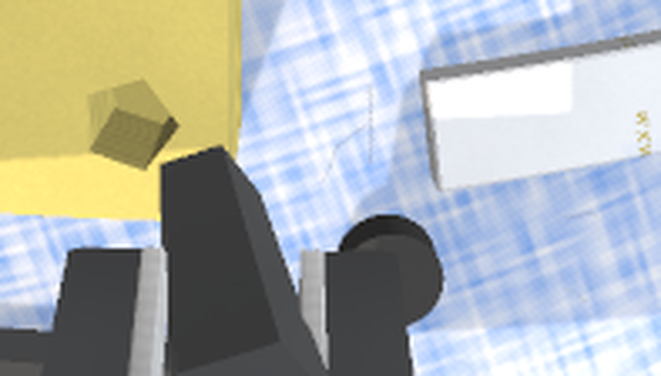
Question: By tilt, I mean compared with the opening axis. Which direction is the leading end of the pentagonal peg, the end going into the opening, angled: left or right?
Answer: left
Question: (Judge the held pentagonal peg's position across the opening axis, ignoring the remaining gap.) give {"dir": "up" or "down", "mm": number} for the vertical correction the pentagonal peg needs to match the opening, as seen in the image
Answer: {"dir": "up", "mm": 2.5}
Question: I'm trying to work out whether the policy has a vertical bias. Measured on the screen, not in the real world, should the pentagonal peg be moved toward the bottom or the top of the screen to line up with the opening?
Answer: Top
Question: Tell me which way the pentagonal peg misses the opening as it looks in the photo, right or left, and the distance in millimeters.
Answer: Right, 10.7 millimeters
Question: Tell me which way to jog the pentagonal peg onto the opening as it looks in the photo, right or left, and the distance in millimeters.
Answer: Left, 10.7 millimeters
